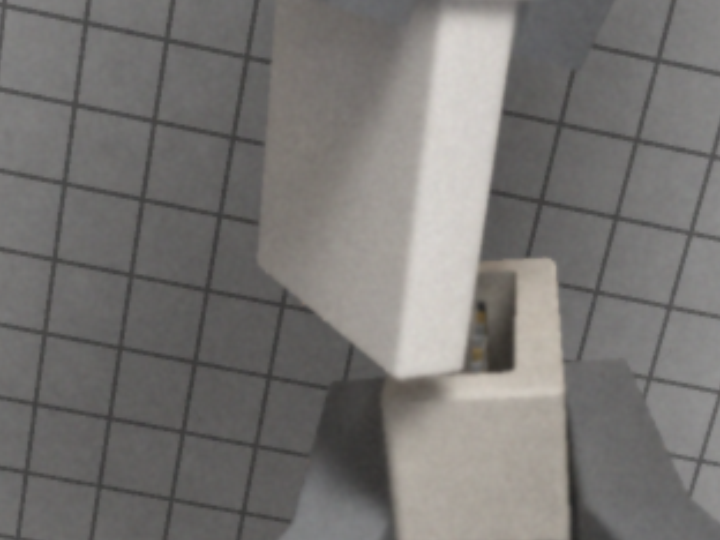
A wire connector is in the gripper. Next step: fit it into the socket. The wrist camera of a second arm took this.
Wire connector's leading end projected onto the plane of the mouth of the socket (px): x=357, y=364
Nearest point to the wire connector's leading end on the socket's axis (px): x=474, y=271
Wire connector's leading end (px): x=352, y=315

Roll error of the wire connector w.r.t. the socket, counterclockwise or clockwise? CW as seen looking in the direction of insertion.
Counterclockwise

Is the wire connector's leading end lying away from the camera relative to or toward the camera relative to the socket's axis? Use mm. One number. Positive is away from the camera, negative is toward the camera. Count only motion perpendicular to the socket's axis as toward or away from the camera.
-7.1

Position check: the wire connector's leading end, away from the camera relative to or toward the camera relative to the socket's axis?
Toward
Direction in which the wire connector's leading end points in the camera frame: [-0.11, 0.89, 0.45]
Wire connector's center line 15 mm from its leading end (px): x=376, y=92

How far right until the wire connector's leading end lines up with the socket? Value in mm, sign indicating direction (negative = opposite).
+8.7
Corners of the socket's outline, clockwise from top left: x=446, y=273, x=516, y=269, x=515, y=372, x=430, y=376
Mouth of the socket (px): x=477, y=318

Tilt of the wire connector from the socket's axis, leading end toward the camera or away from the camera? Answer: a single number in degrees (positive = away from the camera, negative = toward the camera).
+2
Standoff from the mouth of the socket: 3.6 mm
